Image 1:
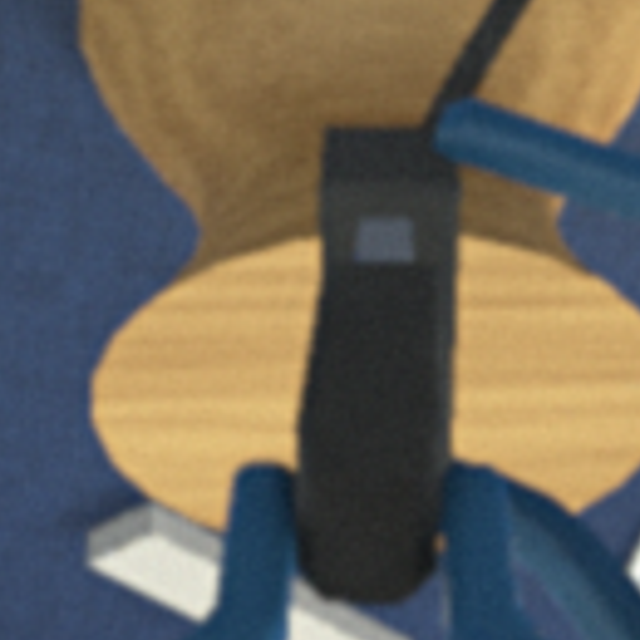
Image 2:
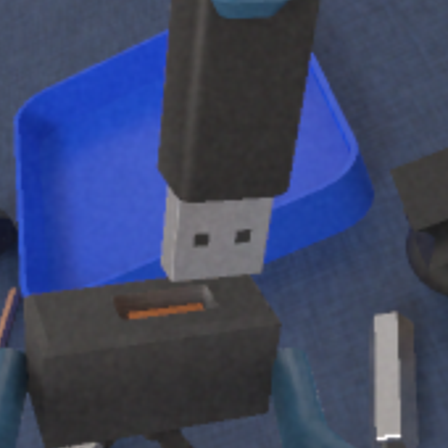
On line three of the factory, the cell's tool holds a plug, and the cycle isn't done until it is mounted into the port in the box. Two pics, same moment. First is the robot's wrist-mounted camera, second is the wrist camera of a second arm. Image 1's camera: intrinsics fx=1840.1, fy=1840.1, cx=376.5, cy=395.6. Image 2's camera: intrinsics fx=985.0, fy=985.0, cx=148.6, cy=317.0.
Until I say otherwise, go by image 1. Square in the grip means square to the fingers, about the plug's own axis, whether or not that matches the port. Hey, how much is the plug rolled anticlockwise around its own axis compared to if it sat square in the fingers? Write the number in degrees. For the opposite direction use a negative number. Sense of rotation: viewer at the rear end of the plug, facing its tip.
0
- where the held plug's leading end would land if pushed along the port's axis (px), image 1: (384, 266)
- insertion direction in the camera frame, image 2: [-0.04, 0.80, 0.59]
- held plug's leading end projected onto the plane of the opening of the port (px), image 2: (208, 294)
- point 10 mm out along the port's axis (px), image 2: (169, 233)

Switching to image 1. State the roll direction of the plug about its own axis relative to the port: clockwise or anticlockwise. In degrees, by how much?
0°
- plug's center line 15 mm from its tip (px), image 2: (224, 158)
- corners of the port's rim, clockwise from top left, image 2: (110, 296), (205, 284), (218, 307), (120, 320)

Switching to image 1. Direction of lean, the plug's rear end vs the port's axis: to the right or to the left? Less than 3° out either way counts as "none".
none

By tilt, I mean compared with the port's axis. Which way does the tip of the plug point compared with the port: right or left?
Right
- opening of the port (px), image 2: (164, 301)

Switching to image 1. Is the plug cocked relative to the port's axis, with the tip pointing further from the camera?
yes

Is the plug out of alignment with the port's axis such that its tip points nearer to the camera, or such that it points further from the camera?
further
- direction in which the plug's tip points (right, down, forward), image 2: [-0.07, 0.83, 0.56]
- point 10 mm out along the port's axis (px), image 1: (388, 377)
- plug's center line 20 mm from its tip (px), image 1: (376, 381)
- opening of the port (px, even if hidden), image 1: (387, 327)
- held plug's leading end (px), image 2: (211, 269)

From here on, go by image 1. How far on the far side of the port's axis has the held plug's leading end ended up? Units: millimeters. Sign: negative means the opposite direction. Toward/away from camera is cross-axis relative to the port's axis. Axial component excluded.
-6.0

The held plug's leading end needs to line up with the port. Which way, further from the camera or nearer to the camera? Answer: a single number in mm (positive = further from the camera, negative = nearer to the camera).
6.0
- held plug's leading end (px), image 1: (384, 284)

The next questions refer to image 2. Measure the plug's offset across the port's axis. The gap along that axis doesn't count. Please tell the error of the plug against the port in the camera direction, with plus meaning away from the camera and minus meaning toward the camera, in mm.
+2.4 mm

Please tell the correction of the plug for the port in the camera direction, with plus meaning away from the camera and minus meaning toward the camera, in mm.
-2.4 mm
